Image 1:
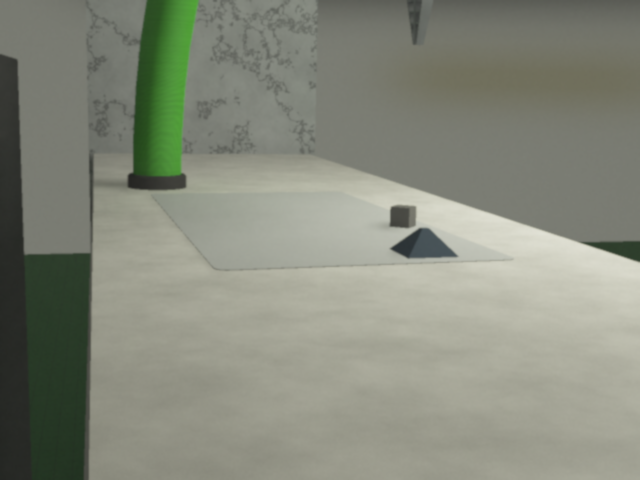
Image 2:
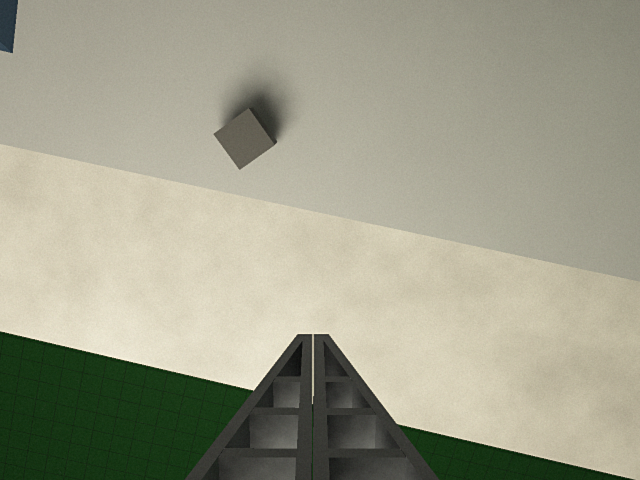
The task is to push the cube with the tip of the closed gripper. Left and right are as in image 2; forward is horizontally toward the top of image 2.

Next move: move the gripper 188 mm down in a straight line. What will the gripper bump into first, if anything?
Nothing
